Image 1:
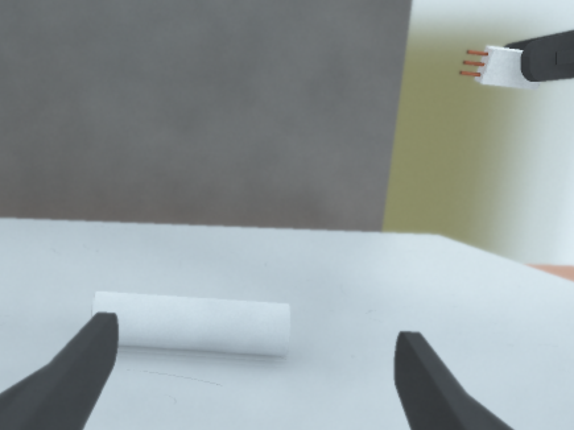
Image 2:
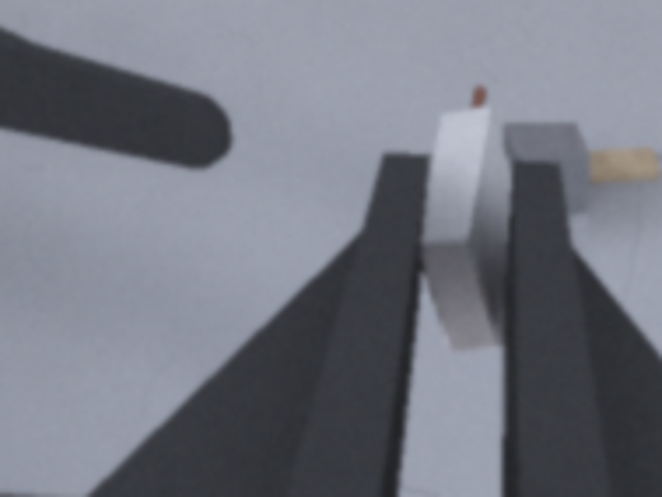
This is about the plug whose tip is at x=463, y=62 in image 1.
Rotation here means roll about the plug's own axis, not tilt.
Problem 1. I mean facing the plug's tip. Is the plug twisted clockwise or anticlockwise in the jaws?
clockwise

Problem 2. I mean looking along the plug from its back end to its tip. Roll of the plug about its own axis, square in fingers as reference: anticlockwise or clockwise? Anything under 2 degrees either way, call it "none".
anticlockwise
